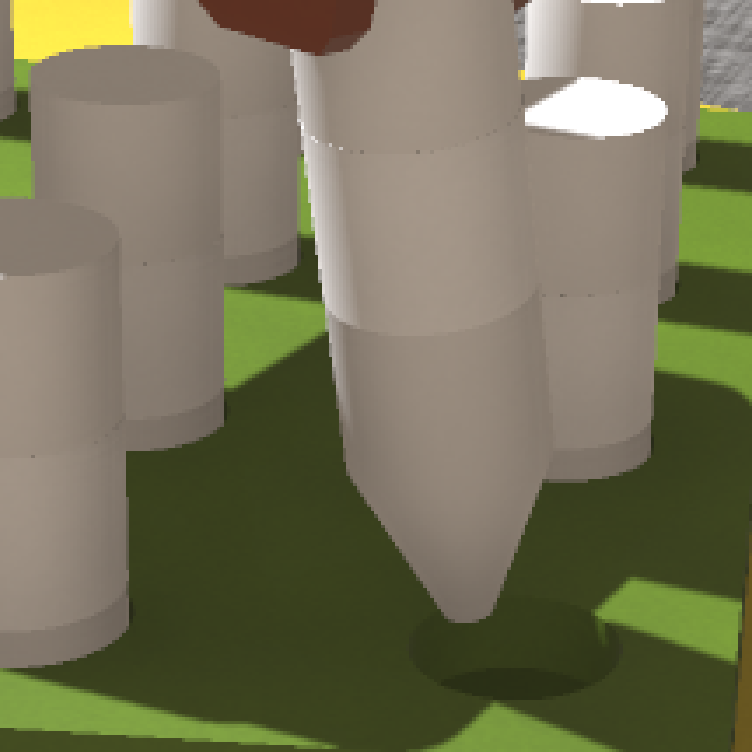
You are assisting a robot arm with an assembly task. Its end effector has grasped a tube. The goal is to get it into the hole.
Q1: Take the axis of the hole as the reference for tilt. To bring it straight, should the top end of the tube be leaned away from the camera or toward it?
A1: Lean it 4.7 degrees away from the camera.
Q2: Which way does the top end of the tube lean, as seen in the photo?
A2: Left
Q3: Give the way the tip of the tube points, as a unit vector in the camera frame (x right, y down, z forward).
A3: [0.02, 0.88, 0.48]
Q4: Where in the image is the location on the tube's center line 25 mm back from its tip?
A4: (437,335)
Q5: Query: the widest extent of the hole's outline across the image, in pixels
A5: 214
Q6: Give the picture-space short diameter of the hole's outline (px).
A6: 104
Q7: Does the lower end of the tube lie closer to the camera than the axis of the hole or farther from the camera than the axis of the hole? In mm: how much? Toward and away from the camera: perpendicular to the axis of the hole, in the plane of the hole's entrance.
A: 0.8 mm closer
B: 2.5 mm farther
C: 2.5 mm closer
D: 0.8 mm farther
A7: B
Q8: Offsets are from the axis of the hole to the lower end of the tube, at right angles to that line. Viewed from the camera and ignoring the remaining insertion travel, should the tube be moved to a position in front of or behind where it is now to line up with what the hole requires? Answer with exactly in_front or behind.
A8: in_front
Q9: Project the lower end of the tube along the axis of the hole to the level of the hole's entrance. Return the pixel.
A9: (467,630)
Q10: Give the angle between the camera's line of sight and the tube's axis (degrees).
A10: 57.1
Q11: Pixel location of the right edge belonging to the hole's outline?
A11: (622,647)
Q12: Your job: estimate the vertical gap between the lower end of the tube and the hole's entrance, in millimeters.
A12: 2.0
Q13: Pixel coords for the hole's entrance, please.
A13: (515,646)
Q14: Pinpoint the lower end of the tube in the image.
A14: (468,608)
